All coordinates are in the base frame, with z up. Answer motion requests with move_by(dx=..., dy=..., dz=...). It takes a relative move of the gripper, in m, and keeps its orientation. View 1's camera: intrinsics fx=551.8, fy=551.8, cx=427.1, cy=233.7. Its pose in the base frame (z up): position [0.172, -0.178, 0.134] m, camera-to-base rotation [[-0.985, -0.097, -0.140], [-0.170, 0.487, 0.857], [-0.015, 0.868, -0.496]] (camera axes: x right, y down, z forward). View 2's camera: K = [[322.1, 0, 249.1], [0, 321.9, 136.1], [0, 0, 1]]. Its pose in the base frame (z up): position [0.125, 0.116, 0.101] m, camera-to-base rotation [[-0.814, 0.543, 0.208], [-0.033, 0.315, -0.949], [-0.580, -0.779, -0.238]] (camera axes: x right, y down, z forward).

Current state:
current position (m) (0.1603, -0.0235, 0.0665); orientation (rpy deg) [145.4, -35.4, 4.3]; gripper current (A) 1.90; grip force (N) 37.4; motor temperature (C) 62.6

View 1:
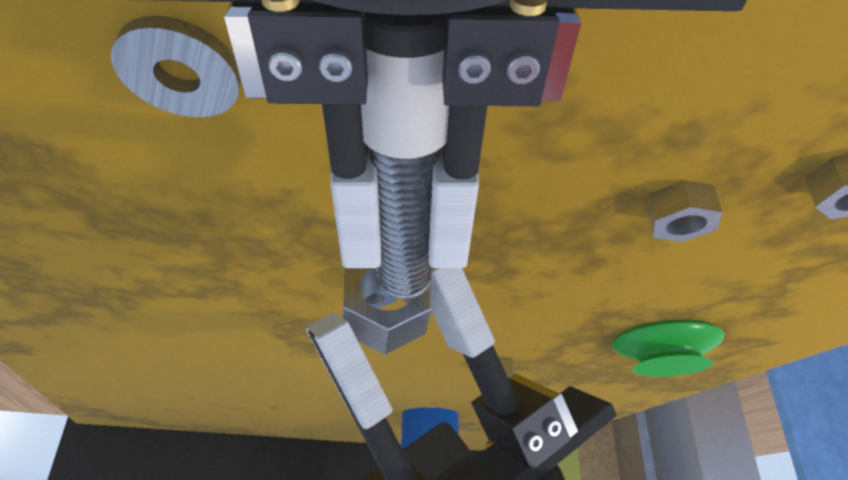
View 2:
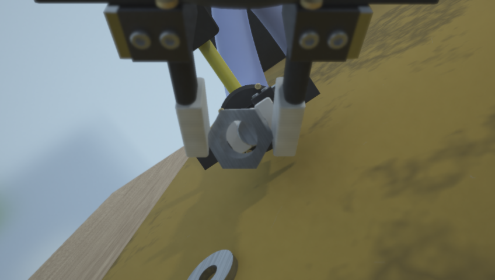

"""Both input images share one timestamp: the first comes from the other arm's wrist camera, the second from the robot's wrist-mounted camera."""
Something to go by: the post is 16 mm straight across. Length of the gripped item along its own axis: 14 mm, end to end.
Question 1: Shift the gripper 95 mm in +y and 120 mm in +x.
move_by(dx=0.1200, dy=0.0950, dz=0.0000)

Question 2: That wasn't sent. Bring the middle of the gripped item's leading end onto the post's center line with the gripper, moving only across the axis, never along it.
move_by(dx=-0.0051, dy=-0.0006, dz=-0.0006)
